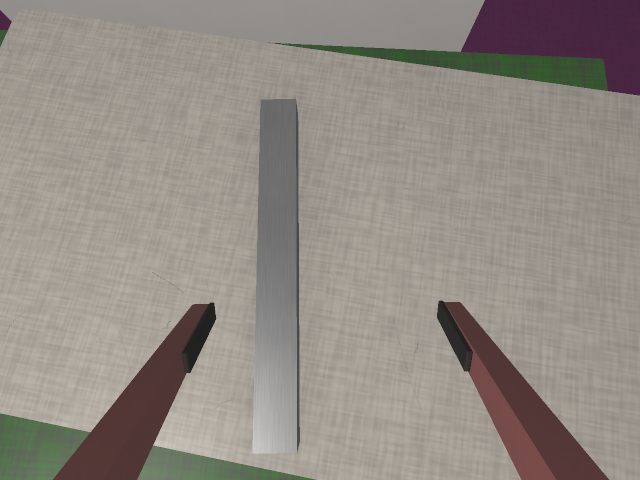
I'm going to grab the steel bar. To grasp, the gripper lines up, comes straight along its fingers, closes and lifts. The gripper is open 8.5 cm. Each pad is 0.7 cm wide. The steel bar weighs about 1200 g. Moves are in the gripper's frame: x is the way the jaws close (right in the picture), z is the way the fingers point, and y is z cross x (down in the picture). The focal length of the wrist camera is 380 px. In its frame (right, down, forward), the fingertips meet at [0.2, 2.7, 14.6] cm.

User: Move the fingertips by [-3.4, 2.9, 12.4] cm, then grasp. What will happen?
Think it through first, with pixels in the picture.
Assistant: Open fingertips: [219, 254] and [338, 253]
Their height above the table: 0.8 cm
Way in: clear.
The fingers overlap it by 2.1 cm from their tips.
Width at the pads: 2.6 cm
Once gripped, the pads press on it head-on.
Weight: about 1200 g
Center of mass: [278, 259]
The pads can hold that.
Answer: It's held firmly, and lifts cleanly.
